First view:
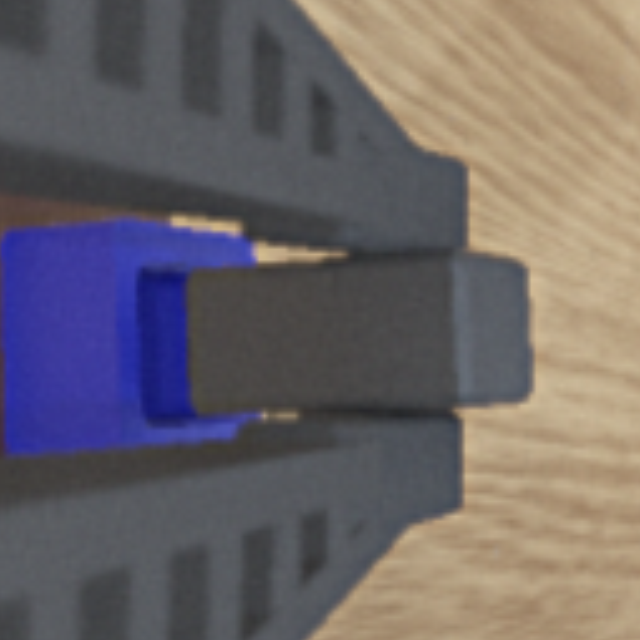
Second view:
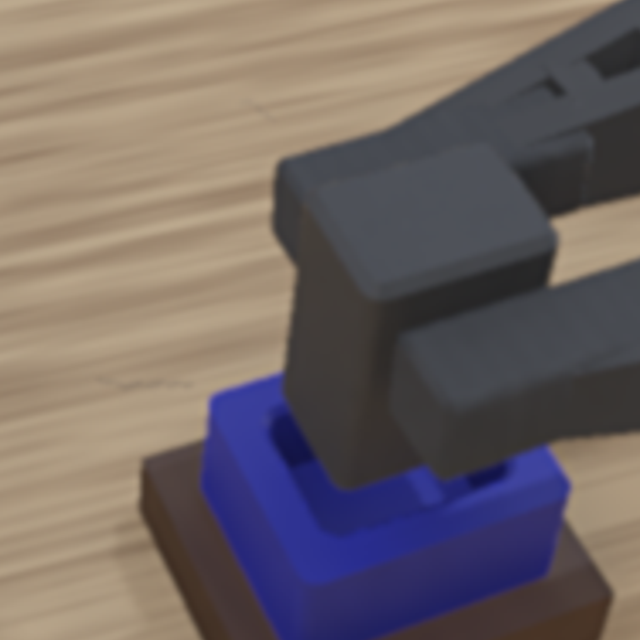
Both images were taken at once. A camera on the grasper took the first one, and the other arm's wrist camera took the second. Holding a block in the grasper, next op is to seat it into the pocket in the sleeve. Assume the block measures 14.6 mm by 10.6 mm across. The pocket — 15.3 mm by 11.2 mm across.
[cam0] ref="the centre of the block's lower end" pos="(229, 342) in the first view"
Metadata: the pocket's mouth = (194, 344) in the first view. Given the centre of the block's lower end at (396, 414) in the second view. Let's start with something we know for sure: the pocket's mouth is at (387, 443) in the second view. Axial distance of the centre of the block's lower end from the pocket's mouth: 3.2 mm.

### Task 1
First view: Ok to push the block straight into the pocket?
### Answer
Yes. It's lined up and straight, so slide it straight in.

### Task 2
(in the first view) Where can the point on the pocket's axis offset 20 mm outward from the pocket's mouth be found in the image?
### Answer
(442, 331)

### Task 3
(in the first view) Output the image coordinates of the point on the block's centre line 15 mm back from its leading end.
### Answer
(417, 333)

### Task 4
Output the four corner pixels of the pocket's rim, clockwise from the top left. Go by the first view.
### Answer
(139, 266), (237, 275), (243, 415), (144, 422)

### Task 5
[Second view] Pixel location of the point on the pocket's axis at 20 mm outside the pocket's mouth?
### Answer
(421, 257)

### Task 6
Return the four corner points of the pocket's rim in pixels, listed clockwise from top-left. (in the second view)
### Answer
(261, 416), (442, 358), (516, 471), (328, 536)

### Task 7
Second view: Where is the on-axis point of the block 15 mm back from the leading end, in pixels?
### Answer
(421, 274)

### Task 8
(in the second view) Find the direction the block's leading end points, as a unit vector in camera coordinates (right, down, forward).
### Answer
[-0.07, 0.77, 0.63]

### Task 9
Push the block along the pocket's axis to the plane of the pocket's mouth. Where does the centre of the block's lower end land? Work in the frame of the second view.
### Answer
(391, 442)

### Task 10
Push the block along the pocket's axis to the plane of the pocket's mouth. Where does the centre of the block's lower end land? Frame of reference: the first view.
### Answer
(192, 344)
